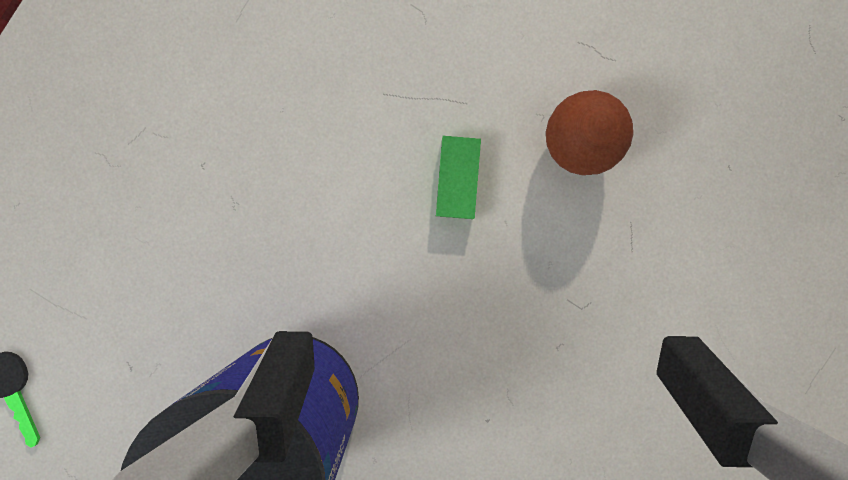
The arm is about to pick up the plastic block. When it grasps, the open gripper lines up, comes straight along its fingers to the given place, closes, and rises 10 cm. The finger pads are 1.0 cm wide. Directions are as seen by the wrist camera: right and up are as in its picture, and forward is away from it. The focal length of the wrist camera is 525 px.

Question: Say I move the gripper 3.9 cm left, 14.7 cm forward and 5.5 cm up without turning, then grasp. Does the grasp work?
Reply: No
